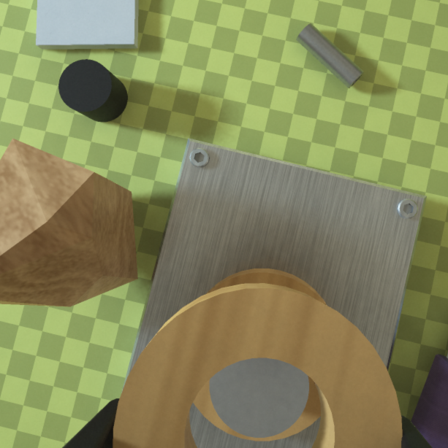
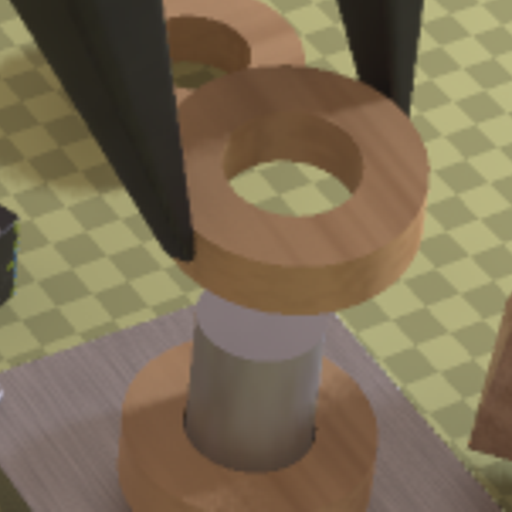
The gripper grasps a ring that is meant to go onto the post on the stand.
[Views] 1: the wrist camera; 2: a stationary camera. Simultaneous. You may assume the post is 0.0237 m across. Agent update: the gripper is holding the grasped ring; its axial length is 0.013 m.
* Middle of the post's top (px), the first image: [259, 385]
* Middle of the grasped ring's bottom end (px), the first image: [255, 412]
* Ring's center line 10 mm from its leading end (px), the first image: [259, 430]
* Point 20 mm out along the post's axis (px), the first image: [256, 417]
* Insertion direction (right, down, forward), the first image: [0.03, 0.09, 1.00]
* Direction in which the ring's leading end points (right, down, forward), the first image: [-0.07, 0.15, 0.99]
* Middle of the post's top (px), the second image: [261, 315]
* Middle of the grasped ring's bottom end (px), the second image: [288, 213]
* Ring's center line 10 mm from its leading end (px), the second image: [291, 174]
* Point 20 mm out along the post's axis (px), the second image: [270, 232]
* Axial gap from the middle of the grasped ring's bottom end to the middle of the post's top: 27 mm
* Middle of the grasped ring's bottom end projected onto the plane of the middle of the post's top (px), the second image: [275, 326]
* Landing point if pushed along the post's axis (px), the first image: [259, 370]
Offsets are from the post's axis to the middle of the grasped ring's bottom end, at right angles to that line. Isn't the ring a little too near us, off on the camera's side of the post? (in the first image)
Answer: Yes
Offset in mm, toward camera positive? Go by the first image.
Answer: 4 mm
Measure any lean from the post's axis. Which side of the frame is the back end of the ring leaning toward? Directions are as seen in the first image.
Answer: Right
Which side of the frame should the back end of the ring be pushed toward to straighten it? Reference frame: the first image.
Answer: Left
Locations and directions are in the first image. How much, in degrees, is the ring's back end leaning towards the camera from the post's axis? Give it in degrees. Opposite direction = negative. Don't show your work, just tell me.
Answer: 4
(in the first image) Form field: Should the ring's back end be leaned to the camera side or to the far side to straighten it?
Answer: The back end should be leaned 4° to the far side.
